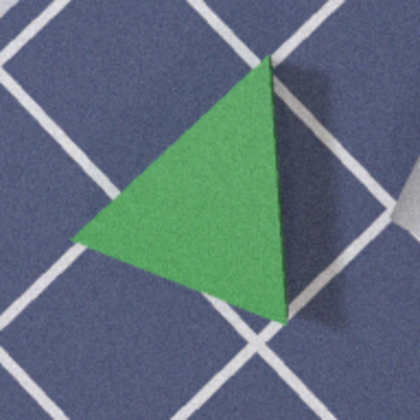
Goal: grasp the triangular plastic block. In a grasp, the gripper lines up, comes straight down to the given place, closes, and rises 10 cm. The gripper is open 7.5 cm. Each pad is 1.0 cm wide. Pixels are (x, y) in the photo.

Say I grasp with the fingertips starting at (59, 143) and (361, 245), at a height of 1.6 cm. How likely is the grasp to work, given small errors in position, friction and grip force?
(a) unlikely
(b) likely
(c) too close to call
c
